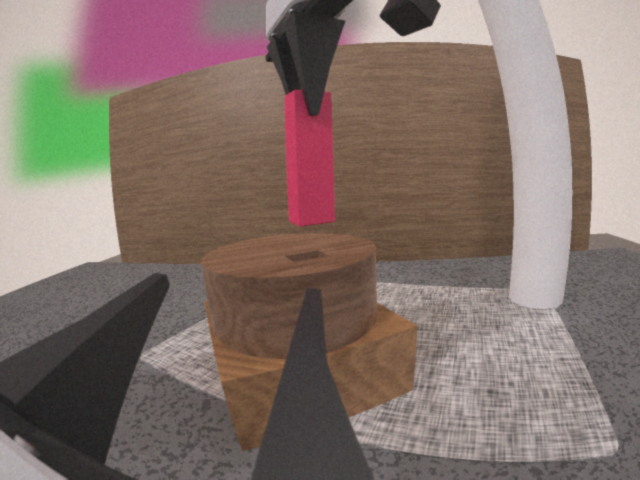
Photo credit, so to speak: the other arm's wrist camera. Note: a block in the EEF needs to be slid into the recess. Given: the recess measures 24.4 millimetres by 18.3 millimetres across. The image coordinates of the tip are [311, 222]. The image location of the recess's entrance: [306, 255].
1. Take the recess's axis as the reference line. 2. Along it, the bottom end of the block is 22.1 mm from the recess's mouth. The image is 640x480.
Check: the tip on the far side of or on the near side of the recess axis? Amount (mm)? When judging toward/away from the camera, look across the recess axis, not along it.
Unclear from this view: probably between 12.0 mm to the near side and 0.0 mm. A closer look or another angle would help.
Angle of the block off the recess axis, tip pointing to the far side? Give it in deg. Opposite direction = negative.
3
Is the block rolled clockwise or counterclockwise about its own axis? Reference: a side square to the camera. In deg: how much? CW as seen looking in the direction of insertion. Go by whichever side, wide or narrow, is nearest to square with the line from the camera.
24 deg counterclockwise
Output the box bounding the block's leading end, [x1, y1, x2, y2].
[290, 218, 333, 226]
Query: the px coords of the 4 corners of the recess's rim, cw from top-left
[284, 255], [318, 250], [329, 255], [293, 262]
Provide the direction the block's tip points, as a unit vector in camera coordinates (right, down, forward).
[0.03, 0.97, 0.23]
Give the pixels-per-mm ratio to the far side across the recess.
0.4
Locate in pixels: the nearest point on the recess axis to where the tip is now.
[303, 222]
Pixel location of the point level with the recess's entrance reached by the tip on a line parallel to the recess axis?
[314, 256]
